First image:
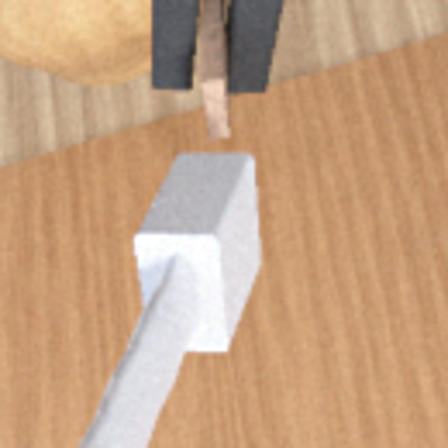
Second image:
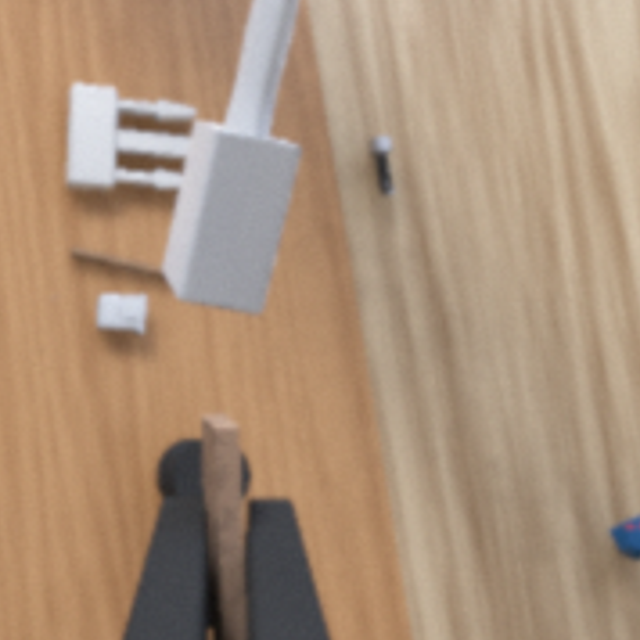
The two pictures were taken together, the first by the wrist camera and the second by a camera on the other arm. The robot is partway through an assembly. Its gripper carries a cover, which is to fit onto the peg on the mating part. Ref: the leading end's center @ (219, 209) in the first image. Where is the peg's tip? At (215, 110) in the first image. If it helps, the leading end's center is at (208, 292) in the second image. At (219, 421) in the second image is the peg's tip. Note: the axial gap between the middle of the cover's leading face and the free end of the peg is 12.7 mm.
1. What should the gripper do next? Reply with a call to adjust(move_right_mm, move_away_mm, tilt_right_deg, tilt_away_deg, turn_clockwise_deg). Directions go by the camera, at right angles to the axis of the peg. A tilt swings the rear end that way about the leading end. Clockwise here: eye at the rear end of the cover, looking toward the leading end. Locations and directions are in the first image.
adjust(-0.2, -4.0, 14, 10, 0)
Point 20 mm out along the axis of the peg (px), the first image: (218, 227)
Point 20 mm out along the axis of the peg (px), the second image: (212, 220)
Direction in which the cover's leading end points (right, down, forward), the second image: [-0.22, 0.96, 0.20]
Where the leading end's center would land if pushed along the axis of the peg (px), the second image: (213, 414)
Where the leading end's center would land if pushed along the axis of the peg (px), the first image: (218, 138)
